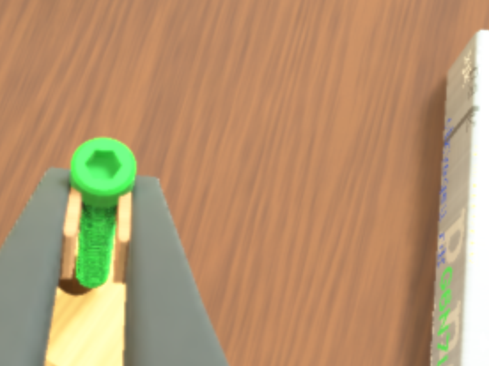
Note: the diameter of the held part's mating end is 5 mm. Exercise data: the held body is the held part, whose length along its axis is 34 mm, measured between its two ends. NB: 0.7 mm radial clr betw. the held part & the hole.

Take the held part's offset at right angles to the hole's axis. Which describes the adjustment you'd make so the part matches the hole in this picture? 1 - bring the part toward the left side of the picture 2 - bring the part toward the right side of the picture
1
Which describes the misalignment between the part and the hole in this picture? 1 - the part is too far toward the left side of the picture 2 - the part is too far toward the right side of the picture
2
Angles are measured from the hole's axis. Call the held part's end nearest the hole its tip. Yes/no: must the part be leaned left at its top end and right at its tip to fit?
no
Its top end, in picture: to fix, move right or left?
right
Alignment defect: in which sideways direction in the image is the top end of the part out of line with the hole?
Left
